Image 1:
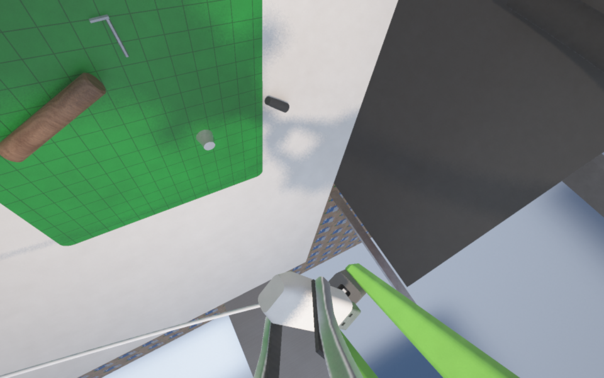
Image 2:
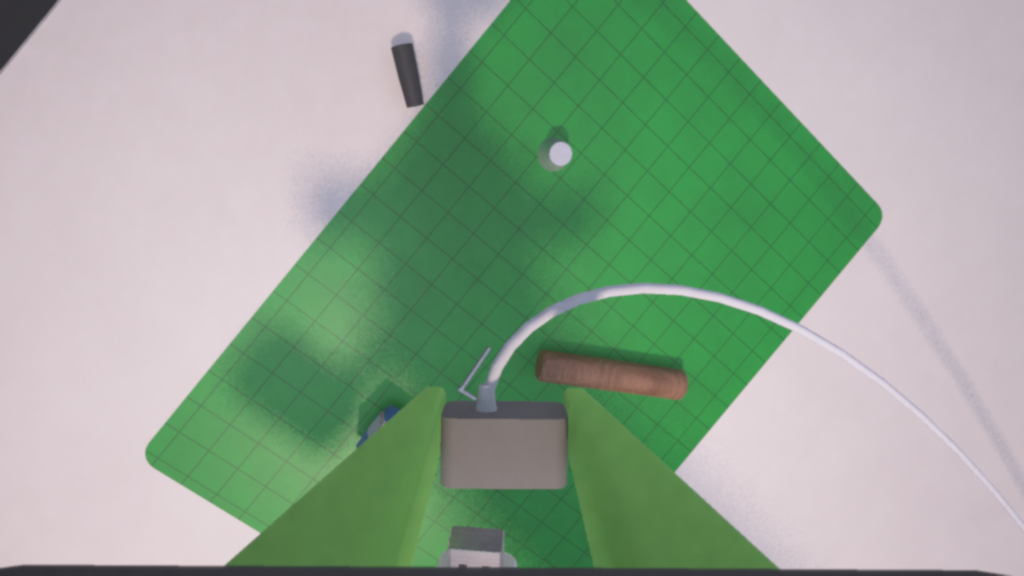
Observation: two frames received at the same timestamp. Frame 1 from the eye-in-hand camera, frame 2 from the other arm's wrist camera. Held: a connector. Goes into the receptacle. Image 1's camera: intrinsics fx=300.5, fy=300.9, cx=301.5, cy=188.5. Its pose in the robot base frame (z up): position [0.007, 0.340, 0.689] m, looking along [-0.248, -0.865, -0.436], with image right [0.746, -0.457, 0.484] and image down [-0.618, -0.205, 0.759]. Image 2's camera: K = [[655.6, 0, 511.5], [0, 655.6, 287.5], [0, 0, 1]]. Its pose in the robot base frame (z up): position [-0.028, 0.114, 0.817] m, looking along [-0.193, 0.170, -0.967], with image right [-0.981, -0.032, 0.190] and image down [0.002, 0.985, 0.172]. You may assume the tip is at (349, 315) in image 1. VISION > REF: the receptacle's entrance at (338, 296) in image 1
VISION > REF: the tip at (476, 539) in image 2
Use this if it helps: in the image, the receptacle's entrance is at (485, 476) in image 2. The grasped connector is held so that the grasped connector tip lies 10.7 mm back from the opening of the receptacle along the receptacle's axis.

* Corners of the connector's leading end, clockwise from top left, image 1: (353, 301), (361, 311), (345, 331), (338, 319)
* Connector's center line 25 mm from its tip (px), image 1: (316, 306)
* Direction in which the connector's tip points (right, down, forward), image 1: [0.66, 0.42, 0.62]
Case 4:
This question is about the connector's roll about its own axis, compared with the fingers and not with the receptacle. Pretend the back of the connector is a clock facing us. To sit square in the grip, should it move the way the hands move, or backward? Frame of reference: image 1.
It should move the way the hands move, 13°.
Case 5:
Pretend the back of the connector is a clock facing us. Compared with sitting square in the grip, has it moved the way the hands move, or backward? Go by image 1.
It has moved backward, 13°.
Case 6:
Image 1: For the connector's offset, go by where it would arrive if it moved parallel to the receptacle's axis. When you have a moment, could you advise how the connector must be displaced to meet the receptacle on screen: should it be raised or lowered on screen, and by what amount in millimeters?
Raised, 6.0 mm
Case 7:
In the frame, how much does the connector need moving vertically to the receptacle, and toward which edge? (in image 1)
6.0 mm, toward the top edge
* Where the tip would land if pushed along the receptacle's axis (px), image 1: (355, 310)
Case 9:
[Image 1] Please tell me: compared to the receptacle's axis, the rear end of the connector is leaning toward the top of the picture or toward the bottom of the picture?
Up
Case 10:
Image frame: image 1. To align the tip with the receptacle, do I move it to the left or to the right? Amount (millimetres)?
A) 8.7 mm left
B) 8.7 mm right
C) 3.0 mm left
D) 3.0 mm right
A
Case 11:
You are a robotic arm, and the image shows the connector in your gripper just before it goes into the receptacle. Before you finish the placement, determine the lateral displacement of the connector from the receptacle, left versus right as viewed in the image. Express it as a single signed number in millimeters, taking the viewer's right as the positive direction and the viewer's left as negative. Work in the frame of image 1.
+8.7 mm
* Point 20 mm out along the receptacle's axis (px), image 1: (325, 305)
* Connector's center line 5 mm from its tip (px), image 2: (476, 553)
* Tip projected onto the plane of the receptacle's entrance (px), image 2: (476, 492)
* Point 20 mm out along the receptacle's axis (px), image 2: (485, 557)
